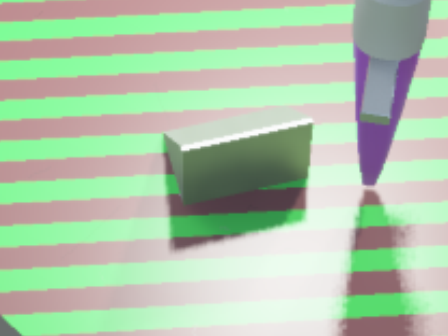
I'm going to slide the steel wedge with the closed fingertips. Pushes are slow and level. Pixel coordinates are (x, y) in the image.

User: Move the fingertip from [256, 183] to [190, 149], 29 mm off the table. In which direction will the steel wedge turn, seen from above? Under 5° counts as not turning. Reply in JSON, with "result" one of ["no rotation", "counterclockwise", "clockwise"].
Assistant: {"result": "clockwise"}
